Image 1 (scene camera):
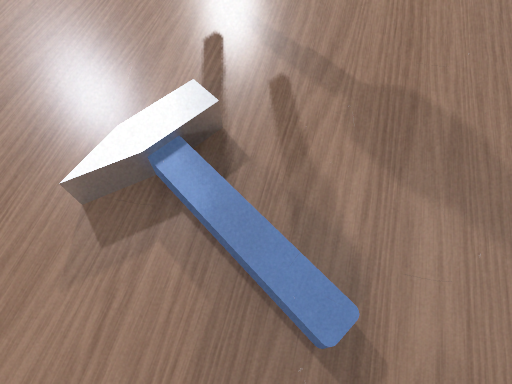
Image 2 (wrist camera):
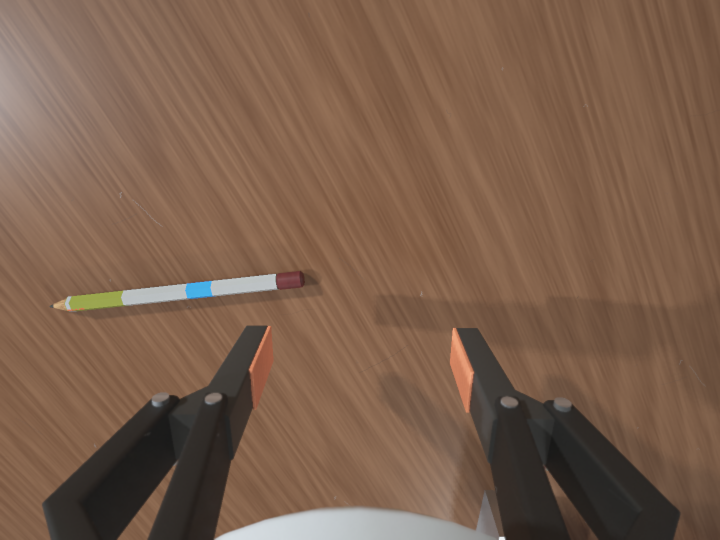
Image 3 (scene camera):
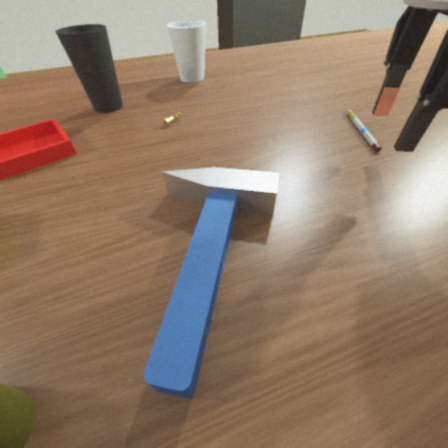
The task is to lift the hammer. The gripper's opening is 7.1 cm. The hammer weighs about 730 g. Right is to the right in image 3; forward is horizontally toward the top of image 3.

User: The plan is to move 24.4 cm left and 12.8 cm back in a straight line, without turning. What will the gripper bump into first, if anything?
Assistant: Nothing
